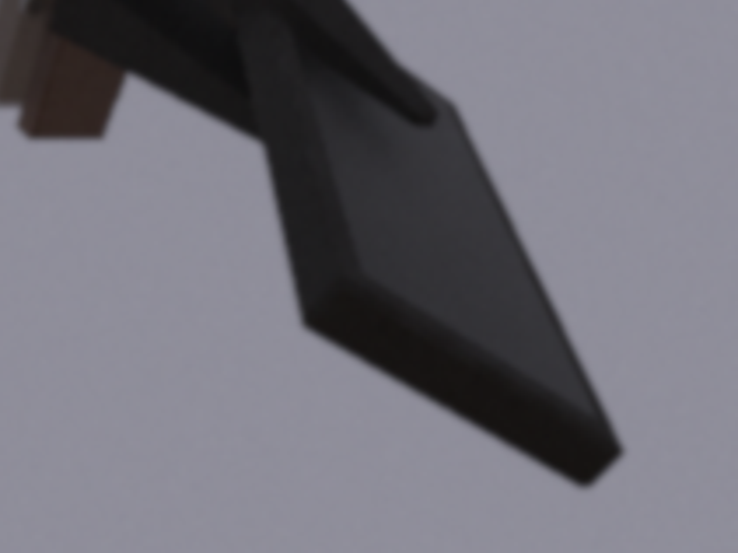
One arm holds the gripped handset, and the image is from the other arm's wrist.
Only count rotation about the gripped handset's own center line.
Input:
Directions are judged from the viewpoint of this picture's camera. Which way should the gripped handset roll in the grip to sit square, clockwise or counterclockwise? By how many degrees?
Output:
Counterclockwise, 15 degrees
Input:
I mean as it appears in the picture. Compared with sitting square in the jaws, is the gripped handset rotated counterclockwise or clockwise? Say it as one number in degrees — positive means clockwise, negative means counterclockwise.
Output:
15
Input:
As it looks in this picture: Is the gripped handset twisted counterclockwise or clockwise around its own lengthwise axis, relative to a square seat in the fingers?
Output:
Clockwise
